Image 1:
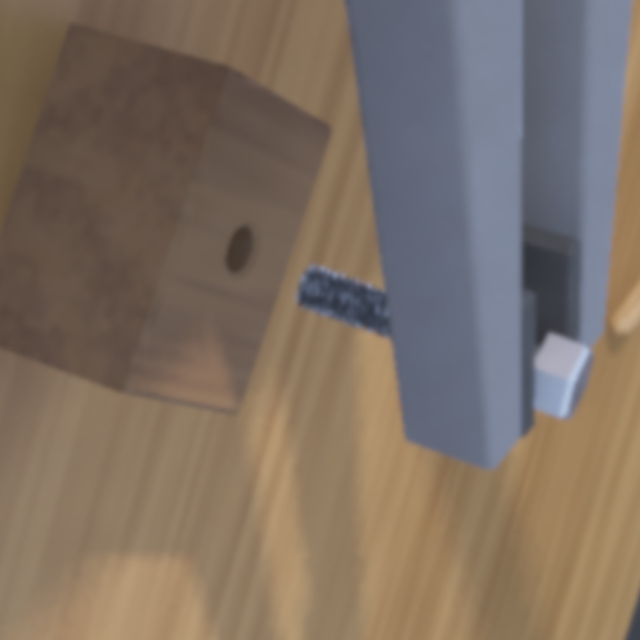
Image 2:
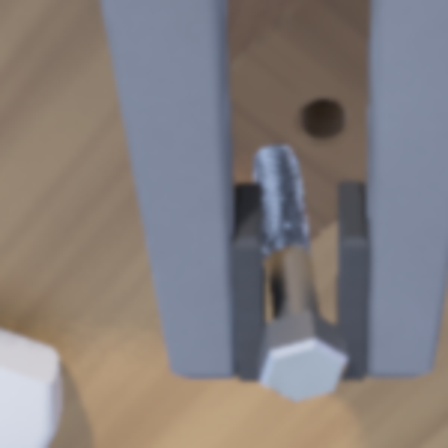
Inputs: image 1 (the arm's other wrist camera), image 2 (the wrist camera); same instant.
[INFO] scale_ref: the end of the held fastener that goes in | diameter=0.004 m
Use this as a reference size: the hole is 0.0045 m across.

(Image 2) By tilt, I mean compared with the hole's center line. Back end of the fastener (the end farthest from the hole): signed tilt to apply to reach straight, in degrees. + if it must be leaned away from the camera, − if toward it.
-7°

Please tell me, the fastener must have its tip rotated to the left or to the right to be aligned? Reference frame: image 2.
To the right.

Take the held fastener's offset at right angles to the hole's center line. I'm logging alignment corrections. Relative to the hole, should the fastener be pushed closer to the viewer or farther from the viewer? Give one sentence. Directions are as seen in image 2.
It should be pushed farther from the viewer.

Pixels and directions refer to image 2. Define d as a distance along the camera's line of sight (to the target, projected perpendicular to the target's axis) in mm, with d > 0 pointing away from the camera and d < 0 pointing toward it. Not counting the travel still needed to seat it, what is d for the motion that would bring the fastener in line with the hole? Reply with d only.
2.3

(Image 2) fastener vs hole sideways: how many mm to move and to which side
4.4 mm, right

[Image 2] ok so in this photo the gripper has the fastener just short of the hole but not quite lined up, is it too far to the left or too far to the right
too far to the left
